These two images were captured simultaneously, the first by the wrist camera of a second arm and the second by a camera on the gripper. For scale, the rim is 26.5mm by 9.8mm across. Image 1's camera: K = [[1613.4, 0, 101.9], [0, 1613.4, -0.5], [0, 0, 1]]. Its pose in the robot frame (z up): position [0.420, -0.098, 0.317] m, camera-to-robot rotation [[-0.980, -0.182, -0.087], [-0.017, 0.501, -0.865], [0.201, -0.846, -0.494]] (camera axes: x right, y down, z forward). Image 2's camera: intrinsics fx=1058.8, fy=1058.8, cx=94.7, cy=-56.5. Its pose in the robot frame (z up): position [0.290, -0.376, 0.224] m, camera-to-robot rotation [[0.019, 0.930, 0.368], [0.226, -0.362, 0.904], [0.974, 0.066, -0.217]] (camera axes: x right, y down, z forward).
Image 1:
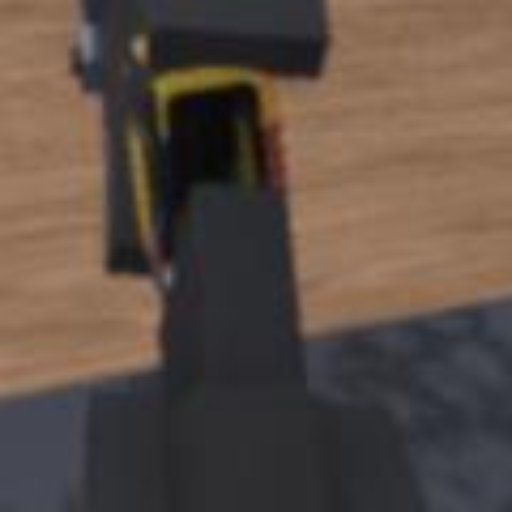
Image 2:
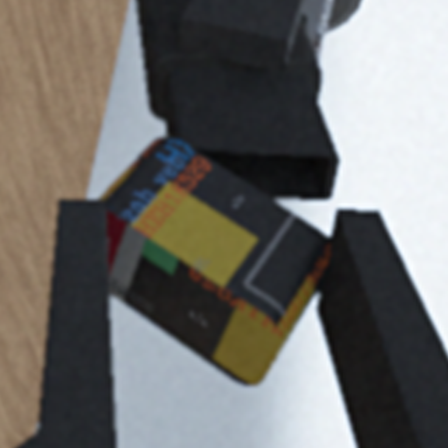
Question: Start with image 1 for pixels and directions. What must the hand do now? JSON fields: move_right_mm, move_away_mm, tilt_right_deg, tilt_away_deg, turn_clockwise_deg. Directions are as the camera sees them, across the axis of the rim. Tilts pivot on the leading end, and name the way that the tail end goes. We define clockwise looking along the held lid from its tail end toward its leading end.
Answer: {"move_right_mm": -0.8, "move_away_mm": -6.2, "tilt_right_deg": 10, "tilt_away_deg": -33, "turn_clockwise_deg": -11}
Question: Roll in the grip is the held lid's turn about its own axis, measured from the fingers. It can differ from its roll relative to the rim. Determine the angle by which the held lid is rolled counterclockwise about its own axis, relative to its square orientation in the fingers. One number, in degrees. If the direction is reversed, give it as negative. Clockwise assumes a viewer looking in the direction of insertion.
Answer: -9.9
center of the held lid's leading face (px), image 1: [223, 204]
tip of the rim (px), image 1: [219, 265]
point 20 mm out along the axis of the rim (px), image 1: [209, 118]
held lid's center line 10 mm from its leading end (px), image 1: [206, 177]
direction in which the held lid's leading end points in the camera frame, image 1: [0.12, 0.20, -0.97]
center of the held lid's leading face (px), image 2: [233, 215]
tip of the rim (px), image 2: [257, 174]
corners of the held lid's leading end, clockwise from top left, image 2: [157, 125], [344, 242], [310, 306], [135, 191]
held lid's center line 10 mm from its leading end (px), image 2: [202, 255]
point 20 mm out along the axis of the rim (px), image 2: [279, 261]
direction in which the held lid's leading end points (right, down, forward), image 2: [0.54, -0.38, 0.75]
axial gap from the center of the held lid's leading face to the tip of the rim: 12.6 mm
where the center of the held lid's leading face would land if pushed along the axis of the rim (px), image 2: [222, 163]
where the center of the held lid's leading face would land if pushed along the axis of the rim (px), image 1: [229, 299]
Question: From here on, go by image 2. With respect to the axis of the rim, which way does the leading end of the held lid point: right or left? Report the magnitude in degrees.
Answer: 33.4° right
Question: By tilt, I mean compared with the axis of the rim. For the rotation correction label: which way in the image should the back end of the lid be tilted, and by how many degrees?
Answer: Right, 33.4°
